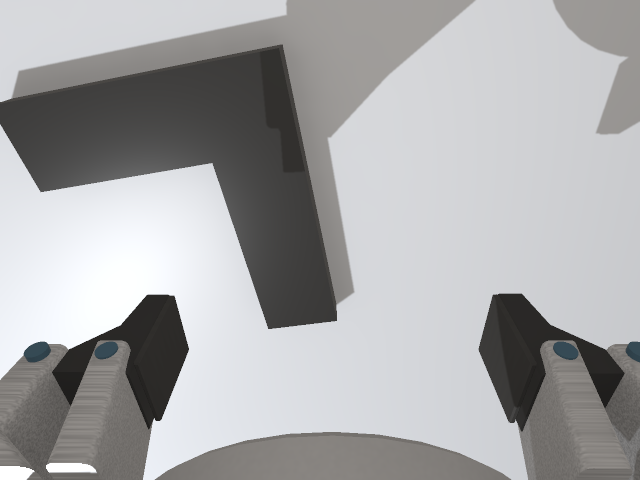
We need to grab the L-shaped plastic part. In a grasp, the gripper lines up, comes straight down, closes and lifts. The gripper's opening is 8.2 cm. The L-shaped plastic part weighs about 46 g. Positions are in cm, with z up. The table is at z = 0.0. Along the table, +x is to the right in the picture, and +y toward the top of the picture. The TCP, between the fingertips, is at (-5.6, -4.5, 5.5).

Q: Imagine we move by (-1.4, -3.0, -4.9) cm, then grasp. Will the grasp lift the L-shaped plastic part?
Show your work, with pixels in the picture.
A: Open fingertips: (198, 293) and (394, 292)
Their height above the table: 0.6 cm
Way in: clear.
The fingers overlap it by 0.4 cm from their tips.
Width at the pads: 3.2 cm
Once gripped, the pads press on it about 5° from head-on.
Weight: about 46 g
Center of mass: (217, 182), 5.5 cm horizontally from the middle of where it's gripped
The pads can hold that.
Answer: Yes.

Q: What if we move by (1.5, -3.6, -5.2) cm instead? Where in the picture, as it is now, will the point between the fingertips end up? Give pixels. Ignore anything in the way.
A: (365, 300)
